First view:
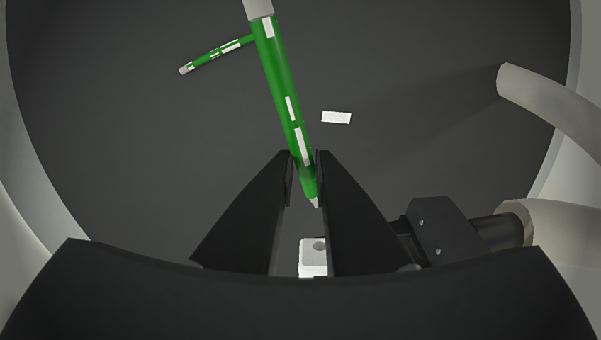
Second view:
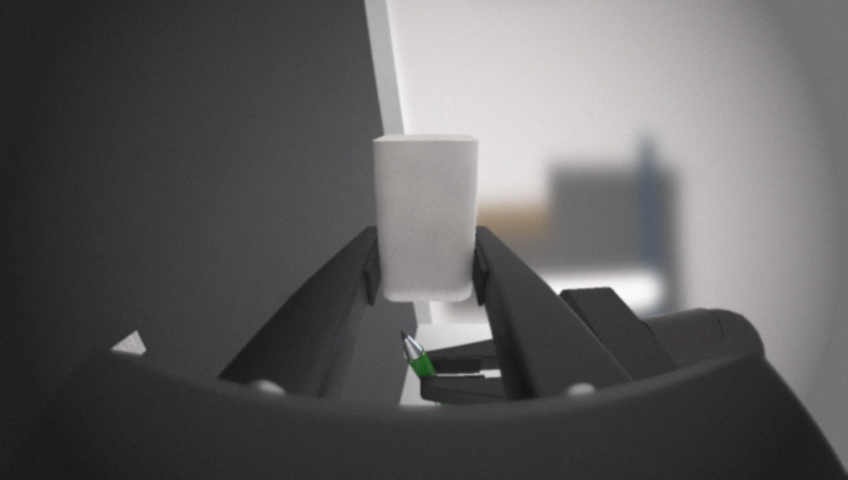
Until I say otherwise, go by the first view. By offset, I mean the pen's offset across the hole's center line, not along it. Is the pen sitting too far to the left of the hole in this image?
Yes
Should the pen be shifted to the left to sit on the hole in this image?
No
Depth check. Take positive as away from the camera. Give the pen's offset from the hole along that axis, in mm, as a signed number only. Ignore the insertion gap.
+5
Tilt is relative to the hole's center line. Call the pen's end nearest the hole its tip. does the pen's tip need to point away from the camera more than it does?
no
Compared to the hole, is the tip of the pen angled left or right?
Right.
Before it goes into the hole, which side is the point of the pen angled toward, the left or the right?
It's angled toward the right.
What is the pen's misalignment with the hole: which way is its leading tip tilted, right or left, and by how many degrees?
Right, 11 degrees
